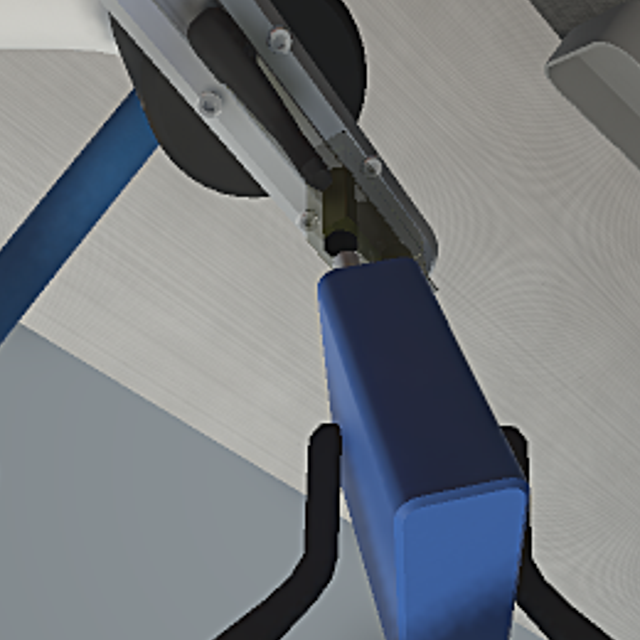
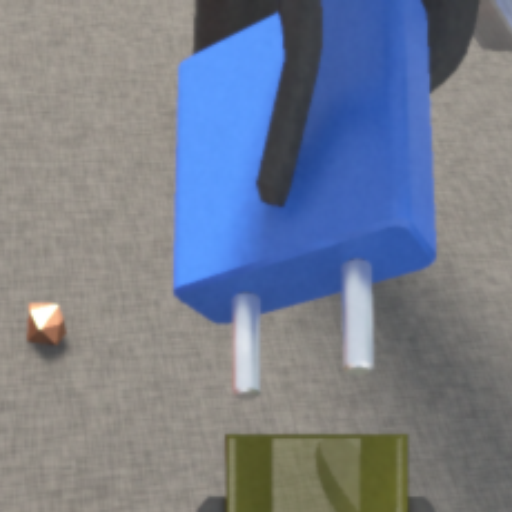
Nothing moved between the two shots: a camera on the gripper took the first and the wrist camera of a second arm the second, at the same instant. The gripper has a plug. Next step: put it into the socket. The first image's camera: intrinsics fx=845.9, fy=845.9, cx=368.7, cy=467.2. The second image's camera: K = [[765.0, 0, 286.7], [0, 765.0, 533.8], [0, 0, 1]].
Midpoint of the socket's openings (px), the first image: [373, 283]
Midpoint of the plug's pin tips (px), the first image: [350, 313]
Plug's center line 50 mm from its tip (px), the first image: [439, 556]
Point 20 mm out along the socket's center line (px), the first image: [378, 372]
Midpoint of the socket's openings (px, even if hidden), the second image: [316, 436]
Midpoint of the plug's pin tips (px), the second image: [300, 384]
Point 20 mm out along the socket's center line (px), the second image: [316, 302]
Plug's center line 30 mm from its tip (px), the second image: [298, 199]
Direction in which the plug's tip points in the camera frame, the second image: [0.00, 0.98, -0.18]
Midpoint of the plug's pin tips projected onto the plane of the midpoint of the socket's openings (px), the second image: [299, 434]
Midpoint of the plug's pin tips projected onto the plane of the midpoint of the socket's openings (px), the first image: [348, 281]
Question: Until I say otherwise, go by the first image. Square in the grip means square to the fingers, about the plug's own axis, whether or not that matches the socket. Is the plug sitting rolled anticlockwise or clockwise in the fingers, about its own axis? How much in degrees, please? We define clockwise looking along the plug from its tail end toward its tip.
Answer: Anticlockwise, 3°
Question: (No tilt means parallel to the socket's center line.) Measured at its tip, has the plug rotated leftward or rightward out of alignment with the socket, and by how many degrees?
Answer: Leftward, 11°
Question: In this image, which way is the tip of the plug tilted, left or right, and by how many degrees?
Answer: Left, 11 degrees
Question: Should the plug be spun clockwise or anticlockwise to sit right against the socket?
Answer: anticlockwise
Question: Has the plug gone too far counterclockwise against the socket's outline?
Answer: No
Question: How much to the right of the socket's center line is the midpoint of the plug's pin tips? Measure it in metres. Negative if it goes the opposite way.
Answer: -0.0040
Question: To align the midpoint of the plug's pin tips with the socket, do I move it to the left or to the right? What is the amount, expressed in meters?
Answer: Right, 0.0040 m
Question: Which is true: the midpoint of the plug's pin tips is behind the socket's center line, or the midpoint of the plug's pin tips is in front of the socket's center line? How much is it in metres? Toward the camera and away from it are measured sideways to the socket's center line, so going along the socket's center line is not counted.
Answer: In front, 0.0006 m
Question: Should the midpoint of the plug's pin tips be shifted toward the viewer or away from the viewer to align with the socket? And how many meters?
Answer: Away, 0.0006 m
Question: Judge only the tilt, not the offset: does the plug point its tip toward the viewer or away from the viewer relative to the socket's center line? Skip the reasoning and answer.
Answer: Away
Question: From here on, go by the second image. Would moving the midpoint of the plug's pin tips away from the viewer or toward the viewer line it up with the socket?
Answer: Away
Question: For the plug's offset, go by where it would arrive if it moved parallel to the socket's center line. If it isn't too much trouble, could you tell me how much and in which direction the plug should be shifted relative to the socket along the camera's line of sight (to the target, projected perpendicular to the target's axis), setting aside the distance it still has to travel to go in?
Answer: 3.2 mm away from the camera
